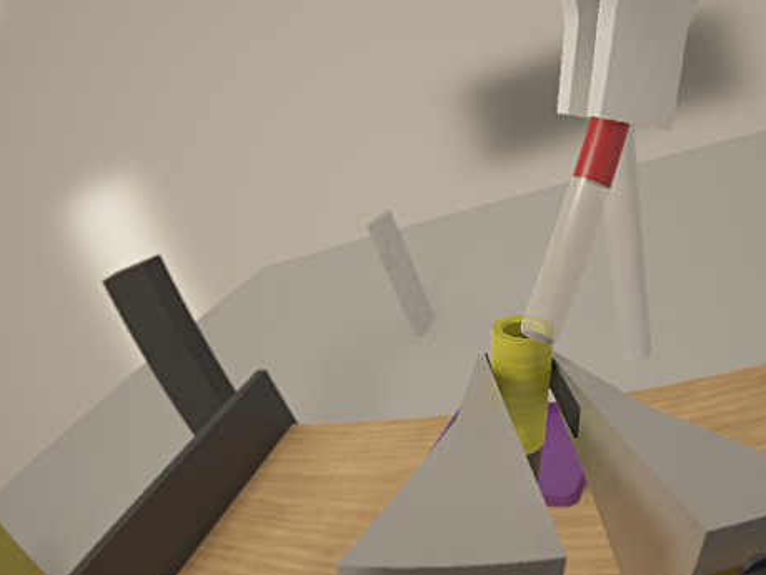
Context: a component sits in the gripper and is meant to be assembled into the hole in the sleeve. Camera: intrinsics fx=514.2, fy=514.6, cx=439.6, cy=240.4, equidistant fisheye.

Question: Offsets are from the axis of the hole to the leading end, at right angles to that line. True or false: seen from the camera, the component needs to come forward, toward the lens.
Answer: False
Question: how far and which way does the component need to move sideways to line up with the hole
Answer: 4.4 mm left
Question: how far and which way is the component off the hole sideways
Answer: 4.4 mm right
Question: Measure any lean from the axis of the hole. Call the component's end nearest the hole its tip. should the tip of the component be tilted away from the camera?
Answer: yes
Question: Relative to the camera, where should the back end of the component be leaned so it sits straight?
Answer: Toward the camera
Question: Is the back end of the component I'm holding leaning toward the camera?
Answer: No.
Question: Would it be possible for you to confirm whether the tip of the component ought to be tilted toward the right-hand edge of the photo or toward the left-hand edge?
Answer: It ought to be tilted toward the right-hand edge.
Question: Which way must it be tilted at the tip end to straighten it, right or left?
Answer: right
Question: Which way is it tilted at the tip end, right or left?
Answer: left
